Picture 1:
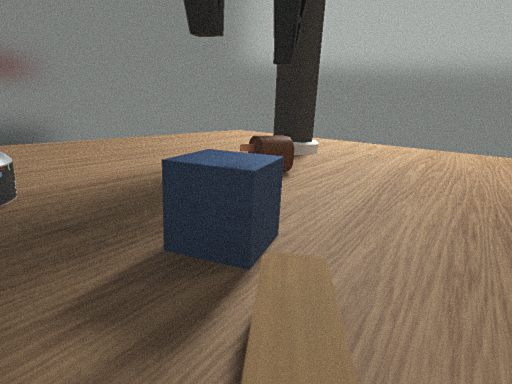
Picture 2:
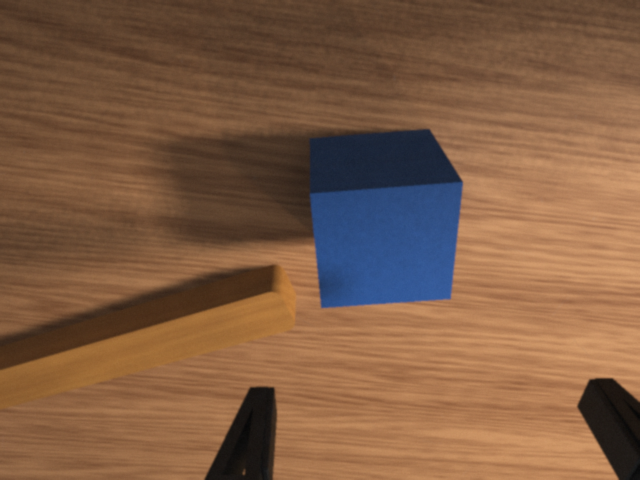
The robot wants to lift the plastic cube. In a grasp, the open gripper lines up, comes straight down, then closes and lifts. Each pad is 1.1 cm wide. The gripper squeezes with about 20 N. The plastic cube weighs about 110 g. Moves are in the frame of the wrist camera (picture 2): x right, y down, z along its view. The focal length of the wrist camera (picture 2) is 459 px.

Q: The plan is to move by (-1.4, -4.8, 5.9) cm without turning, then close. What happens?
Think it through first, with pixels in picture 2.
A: Open fingertips: (254, 227) and (461, 223)
Their height above the table: 2.8 cm
Way in: clear.
The fingers overlap it by 2.2 cm from their tips.
Width at the pads: 4.9 cm
Once gripped, the pads press on it head-on.
Weight: about 110 g
Center of mass: (377, 215), 0.3 cm horizontally from the middle of where it's gripped
The pads can hold that.
Answer: It's held firmly, and lifts cleanly.

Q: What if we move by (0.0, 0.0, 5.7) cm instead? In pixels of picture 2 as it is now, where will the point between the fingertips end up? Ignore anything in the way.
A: (394, 347)

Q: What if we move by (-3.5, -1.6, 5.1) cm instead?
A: (306, 310)

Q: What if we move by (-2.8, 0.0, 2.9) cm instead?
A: (326, 366)
